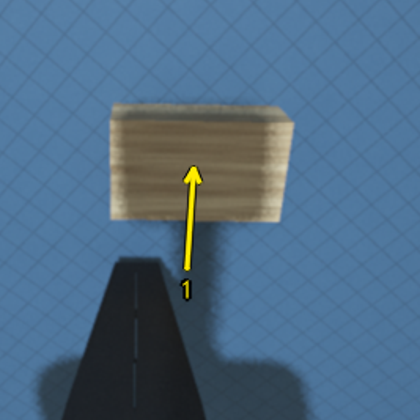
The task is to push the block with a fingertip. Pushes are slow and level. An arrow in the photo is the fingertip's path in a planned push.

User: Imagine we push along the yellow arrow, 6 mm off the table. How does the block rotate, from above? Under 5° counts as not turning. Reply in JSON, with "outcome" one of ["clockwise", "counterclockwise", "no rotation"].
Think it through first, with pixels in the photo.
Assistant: The push goes from (187, 268) to (193, 168).
In the photo, it goes mostly up.
The center of mass is at (195, 162).
The push's line passes through the center of mass.
Pushing up, through the center of mass, slides it with almost no turn.
Answer: {"outcome": "no rotation"}
